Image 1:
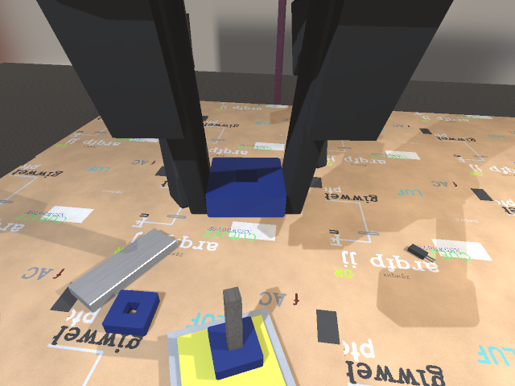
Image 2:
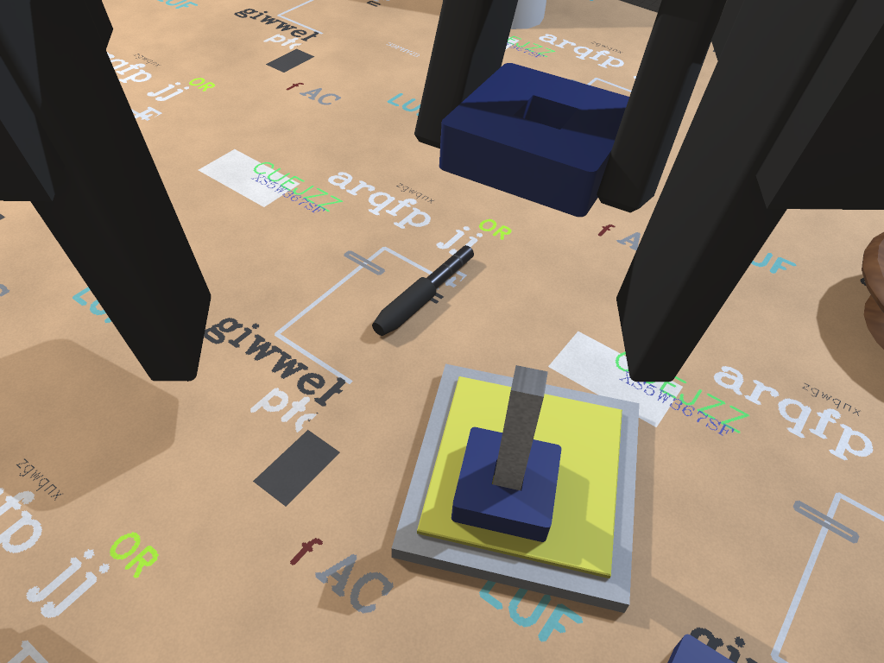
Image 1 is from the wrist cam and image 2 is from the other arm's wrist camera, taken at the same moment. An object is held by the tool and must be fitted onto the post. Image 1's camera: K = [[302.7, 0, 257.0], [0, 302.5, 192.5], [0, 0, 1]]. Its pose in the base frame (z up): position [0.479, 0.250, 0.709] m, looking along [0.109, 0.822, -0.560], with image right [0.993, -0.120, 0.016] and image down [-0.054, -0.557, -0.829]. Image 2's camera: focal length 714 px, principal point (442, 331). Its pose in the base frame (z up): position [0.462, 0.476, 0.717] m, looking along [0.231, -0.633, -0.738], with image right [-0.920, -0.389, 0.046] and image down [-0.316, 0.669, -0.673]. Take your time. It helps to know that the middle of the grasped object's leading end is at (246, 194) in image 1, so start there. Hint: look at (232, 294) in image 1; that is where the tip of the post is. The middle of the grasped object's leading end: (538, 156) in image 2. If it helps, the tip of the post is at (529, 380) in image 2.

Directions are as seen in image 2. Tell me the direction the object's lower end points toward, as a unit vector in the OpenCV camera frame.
[-0.06, 0.70, 0.71]
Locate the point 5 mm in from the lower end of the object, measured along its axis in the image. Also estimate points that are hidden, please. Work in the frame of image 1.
(246, 185)
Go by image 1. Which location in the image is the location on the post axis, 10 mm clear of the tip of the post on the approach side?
(231, 282)
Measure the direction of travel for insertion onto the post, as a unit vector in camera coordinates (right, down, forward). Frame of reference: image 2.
[-0.05, 0.67, 0.74]
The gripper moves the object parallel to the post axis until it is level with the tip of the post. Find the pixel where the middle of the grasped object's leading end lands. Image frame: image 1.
(246, 294)
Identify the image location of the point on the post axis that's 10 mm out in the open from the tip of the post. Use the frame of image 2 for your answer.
(535, 356)
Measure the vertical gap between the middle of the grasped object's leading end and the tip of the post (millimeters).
65.9 mm
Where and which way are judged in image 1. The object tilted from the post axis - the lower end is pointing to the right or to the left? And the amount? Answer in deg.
0 degrees
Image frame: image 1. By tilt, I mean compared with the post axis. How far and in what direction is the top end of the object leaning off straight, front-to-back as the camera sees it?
2° toward the camera
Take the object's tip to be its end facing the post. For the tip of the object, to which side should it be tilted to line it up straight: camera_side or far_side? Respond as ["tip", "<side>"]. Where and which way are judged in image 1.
["tip", "camera_side"]
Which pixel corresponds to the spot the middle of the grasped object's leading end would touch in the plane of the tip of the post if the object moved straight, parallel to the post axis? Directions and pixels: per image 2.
(502, 368)
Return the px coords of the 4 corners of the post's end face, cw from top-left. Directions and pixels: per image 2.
(515, 365), (548, 371), (543, 396), (510, 390)
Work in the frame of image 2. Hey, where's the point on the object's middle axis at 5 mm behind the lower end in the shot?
(542, 134)
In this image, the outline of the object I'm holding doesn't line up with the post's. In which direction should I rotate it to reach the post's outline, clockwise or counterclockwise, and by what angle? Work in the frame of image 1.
Counterclockwise, 15°.
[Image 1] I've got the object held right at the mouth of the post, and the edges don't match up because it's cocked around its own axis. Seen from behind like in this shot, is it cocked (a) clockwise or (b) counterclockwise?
a
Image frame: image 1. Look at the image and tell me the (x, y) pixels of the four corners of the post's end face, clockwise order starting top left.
(222, 289), (238, 286), (241, 299), (226, 302)
